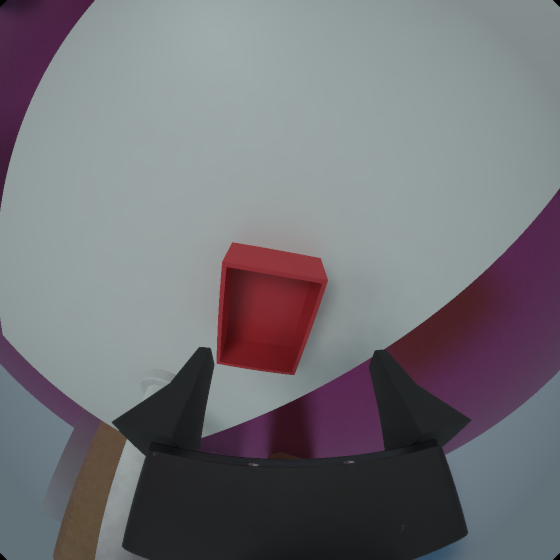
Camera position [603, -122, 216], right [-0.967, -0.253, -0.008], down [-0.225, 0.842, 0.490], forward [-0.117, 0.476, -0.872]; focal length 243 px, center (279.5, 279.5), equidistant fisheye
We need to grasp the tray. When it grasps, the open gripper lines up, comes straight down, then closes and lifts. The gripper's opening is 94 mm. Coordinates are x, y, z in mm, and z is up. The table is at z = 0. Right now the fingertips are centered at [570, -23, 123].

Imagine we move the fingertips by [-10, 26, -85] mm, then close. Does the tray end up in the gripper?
Yes

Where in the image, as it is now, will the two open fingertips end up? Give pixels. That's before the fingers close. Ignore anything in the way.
[241, 309] and [342, 311]

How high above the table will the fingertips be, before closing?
37 mm

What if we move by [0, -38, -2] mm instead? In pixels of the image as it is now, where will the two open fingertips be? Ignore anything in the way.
[220, 302] and [402, 306]

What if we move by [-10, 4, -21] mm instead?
[233, 339] and [372, 340]
